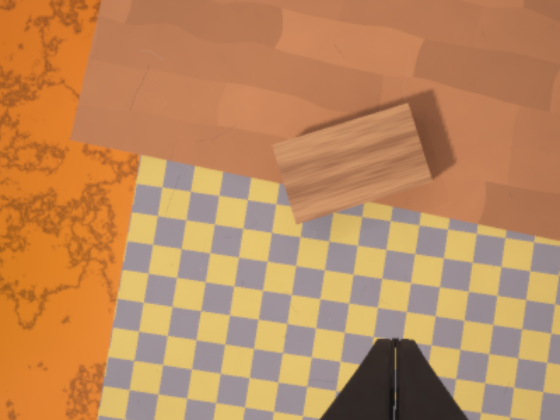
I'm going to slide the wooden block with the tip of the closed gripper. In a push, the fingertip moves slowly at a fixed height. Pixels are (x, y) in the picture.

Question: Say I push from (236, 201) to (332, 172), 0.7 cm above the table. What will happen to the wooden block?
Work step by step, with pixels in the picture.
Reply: In the picture, it goes mostly right.
The center of mass is at (354, 164).
The push's line passes through the center of mass.
Pushing right, through the center of mass, slides it with almost no turn.
Answer: It slides along with almost no turn.
